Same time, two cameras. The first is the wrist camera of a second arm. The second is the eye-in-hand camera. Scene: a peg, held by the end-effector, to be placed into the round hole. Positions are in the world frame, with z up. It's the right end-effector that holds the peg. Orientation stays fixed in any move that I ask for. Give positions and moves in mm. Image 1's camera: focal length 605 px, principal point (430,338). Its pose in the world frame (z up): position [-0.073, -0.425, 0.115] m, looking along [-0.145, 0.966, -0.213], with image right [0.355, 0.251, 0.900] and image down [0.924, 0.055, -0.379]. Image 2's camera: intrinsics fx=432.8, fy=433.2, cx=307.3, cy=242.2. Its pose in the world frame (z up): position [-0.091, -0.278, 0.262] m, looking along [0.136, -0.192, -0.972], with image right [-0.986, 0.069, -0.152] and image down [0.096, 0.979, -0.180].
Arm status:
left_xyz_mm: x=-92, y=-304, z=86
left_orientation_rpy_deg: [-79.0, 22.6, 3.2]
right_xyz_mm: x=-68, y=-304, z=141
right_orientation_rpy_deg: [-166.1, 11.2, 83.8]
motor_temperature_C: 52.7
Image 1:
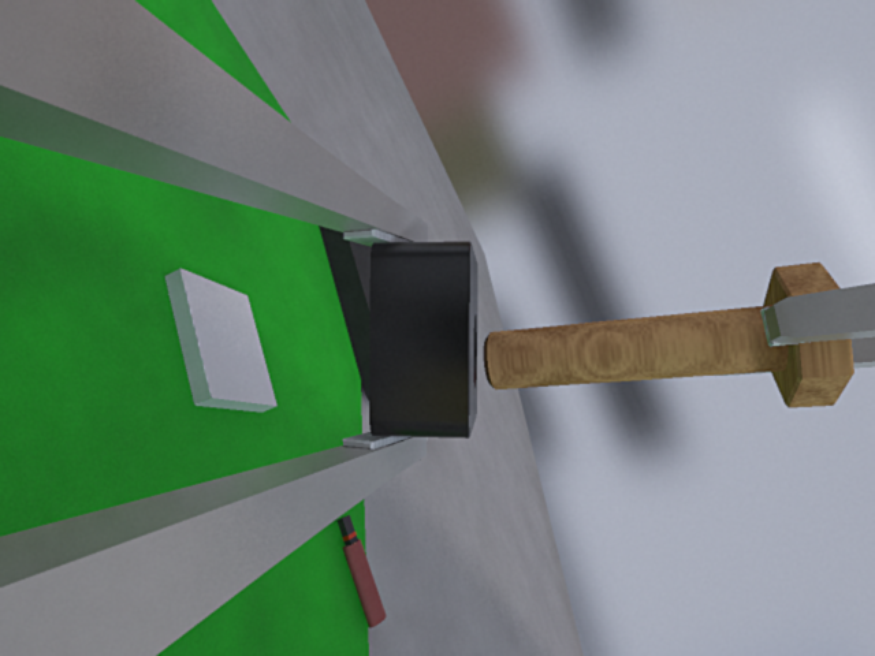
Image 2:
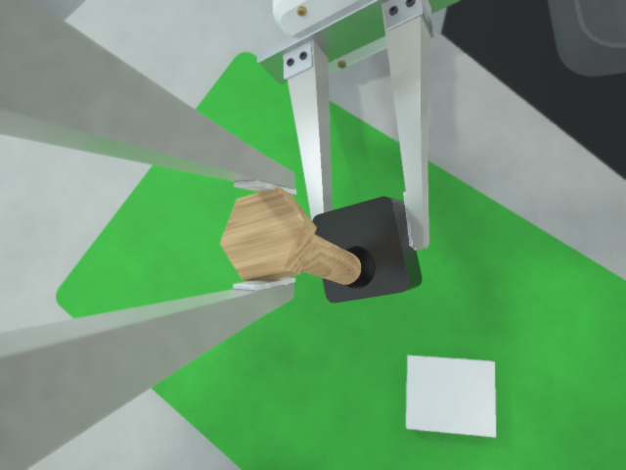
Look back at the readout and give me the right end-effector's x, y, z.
x=-68, y=-304, z=141
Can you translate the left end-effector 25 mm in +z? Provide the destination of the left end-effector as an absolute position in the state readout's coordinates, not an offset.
x=-92, y=-304, z=111
